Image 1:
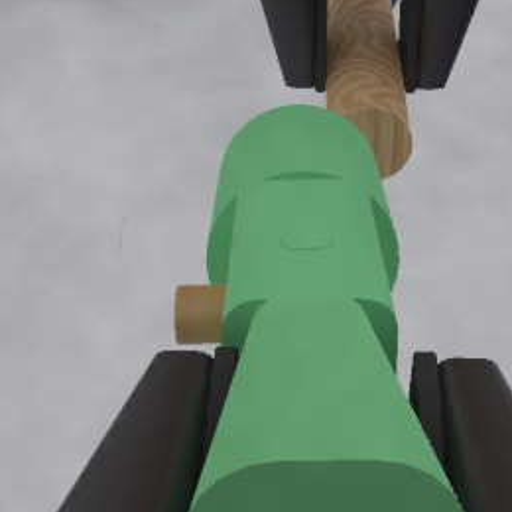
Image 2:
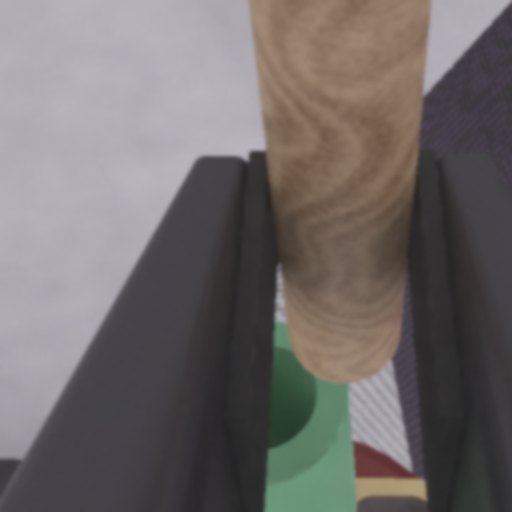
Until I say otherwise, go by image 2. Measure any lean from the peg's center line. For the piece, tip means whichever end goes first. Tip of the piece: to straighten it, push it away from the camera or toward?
Toward
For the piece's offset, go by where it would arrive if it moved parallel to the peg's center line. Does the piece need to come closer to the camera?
No.
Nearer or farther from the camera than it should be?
nearer
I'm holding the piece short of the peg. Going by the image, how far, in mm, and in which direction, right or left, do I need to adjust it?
8.9 mm, right
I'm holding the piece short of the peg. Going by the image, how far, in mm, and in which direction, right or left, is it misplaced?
8.9 mm, left
